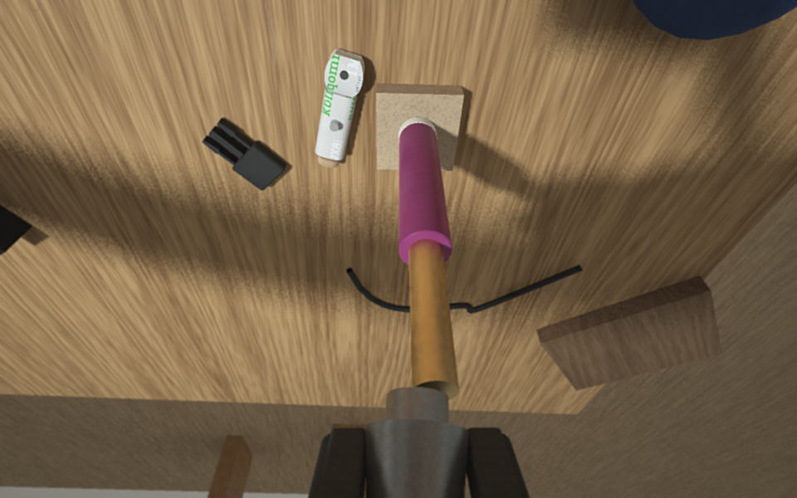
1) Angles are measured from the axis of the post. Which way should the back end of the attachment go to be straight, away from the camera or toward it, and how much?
Toward the camera, 10 degrees.
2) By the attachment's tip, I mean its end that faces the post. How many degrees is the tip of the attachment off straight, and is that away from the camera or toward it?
10°, toward the camera
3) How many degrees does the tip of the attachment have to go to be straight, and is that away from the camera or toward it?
10°, away from the camera
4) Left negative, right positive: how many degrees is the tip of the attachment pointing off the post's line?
4°
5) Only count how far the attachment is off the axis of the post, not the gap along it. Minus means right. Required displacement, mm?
-5.3 mm
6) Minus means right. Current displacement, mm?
5.3 mm
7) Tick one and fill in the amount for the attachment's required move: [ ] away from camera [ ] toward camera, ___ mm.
Away from camera, 1.6 mm
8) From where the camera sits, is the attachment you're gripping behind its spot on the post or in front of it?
In front
